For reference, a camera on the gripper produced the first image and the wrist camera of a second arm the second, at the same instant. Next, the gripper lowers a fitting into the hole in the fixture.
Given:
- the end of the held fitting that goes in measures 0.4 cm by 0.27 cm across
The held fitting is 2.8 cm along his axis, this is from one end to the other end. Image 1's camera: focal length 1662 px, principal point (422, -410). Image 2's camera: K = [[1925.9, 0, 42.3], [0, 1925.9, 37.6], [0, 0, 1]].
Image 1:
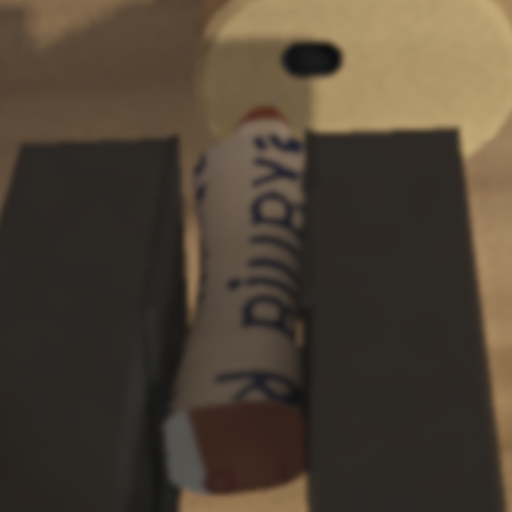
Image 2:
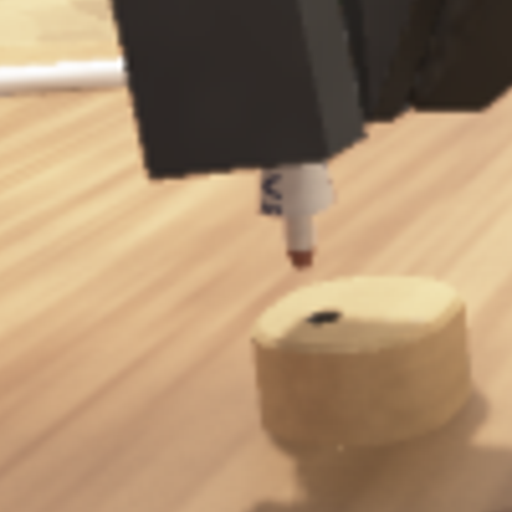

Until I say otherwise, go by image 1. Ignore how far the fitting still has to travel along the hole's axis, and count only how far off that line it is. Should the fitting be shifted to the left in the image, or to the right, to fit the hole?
It should be shifted to the right.
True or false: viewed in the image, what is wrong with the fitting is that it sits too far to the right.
False
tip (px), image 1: (264, 114)
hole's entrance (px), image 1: (312, 59)
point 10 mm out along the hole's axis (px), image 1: (311, 149)
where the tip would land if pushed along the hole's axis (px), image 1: (267, 59)
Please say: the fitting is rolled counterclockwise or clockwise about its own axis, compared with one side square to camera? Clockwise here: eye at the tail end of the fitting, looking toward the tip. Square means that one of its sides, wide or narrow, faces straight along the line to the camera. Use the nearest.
counterclockwise
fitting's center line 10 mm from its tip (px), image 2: (293, 170)
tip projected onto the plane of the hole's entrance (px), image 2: (309, 326)
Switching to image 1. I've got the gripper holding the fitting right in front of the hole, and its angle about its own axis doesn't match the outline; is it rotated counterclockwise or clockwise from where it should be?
It's rotated 8.4° counterclockwise from where it should be.
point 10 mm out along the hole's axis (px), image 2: (313, 222)
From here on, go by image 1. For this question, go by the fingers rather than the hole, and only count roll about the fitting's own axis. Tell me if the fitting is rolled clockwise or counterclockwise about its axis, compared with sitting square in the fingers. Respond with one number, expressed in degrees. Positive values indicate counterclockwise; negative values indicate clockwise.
8.4
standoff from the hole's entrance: 6.3 mm
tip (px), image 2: (302, 266)
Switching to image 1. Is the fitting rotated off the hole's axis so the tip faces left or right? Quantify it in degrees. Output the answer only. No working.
1.3 degrees right
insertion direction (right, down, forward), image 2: [0.12, 0.98, 0.13]
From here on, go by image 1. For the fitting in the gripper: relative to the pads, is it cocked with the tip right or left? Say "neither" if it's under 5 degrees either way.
neither
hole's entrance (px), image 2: (323, 316)
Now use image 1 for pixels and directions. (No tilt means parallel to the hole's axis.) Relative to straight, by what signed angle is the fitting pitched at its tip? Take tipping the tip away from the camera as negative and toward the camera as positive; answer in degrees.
+1.5°
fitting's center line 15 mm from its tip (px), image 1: (250, 274)
